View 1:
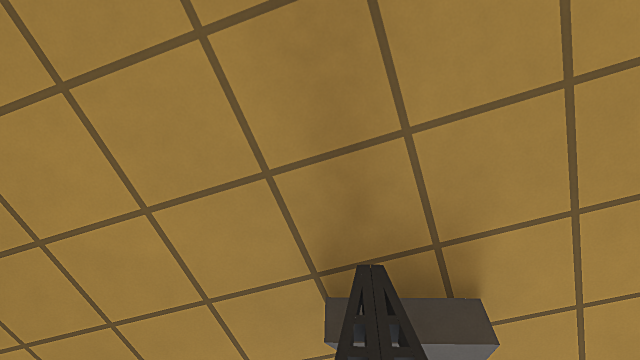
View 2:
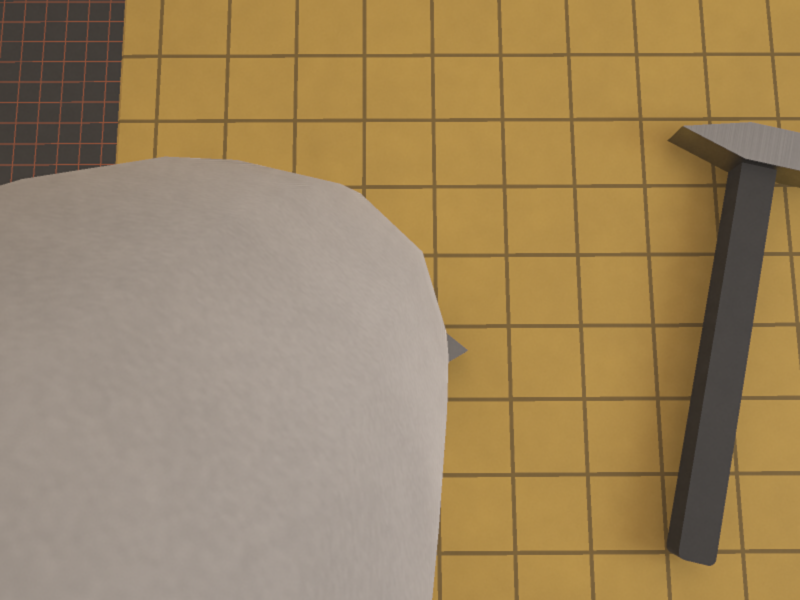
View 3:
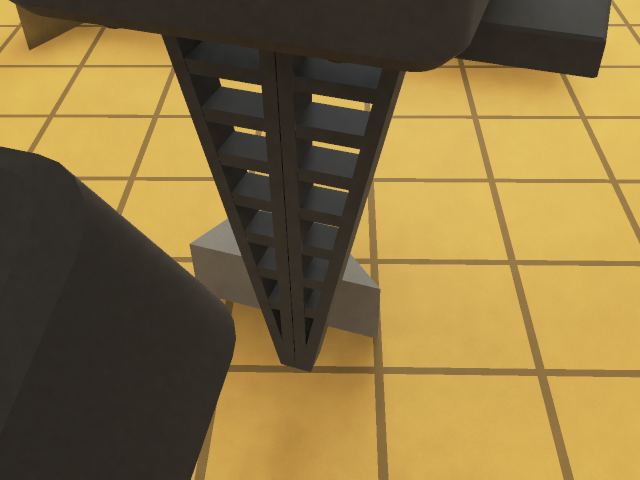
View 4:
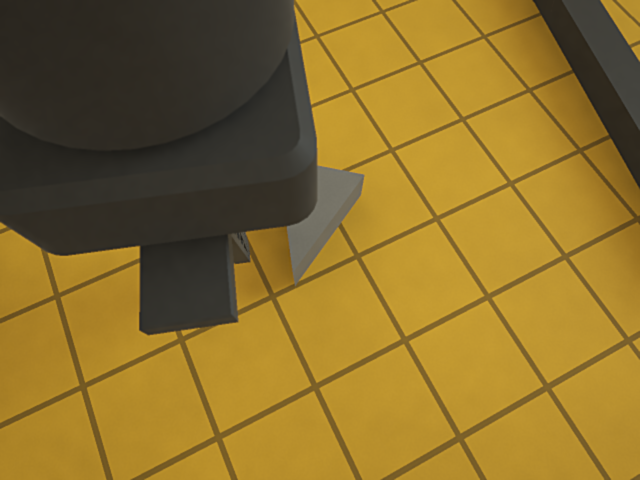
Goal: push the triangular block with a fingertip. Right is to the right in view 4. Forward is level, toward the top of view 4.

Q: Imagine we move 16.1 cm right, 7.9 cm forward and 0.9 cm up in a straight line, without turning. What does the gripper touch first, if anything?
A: The triangular block
